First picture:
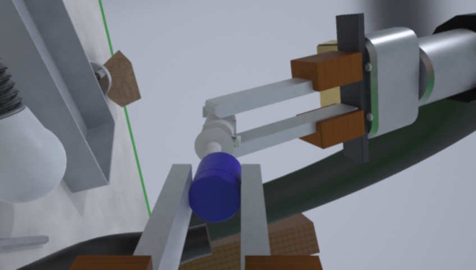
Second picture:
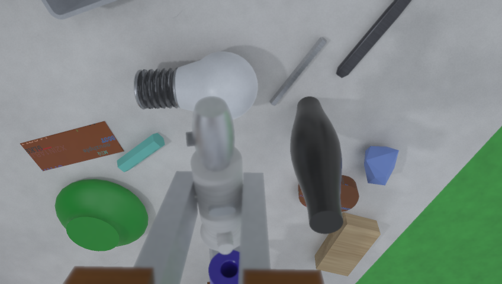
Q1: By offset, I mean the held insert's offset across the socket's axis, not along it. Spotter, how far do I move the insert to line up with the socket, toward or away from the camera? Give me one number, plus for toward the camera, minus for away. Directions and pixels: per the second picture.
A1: +5.6 mm

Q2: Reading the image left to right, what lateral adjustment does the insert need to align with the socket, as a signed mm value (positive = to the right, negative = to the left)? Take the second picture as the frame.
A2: +1.1 mm
